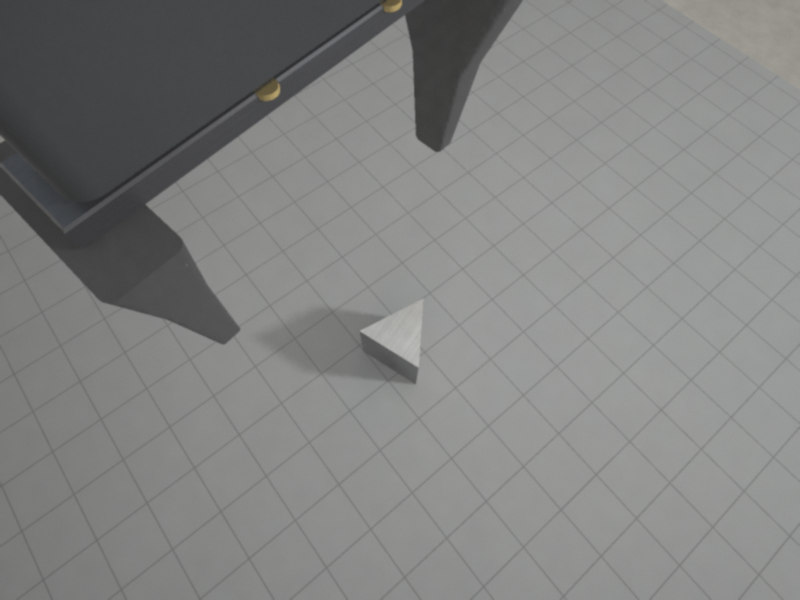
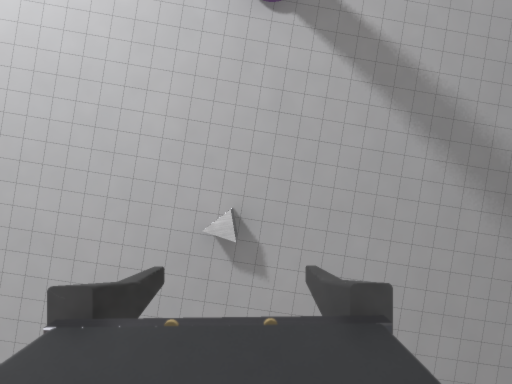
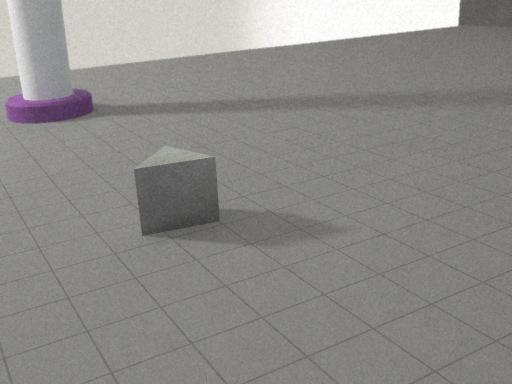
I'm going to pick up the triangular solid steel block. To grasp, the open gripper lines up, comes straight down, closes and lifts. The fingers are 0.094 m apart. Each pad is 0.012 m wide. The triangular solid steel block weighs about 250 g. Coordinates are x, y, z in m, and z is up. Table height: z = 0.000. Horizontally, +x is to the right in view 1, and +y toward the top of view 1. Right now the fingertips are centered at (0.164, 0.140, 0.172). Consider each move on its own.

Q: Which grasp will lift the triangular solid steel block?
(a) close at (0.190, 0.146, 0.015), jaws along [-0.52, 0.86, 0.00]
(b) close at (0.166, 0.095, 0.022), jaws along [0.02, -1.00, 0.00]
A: (a)

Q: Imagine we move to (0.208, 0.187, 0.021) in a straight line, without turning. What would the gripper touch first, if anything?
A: The triangular solid steel block

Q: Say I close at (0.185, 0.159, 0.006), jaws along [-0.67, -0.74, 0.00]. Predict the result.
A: It's held firmly, and lifts cleanly.

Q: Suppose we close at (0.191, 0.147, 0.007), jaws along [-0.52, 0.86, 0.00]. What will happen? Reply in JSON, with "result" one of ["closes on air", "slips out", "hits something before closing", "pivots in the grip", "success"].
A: {"result": "success"}

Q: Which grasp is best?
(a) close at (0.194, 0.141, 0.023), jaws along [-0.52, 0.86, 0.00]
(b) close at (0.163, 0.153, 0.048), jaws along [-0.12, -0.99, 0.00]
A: (a)

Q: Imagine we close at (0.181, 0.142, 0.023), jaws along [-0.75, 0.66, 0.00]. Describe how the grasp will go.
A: It's held firmly, and lifts cleanly.
